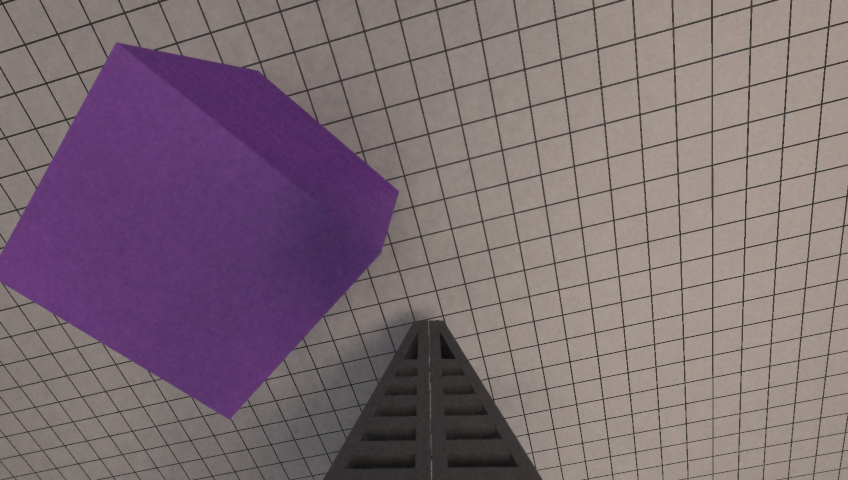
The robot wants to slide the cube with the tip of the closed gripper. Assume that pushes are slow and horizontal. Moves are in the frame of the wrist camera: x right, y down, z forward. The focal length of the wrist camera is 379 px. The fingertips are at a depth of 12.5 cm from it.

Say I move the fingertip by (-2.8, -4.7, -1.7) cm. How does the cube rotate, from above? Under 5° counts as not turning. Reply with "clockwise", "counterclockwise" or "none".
counterclockwise

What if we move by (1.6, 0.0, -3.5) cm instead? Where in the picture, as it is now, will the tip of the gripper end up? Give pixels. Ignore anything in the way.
(500, 374)

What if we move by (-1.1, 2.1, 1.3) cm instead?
(399, 383)

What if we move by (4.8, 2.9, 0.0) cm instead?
(575, 423)

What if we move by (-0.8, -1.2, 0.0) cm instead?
(403, 298)
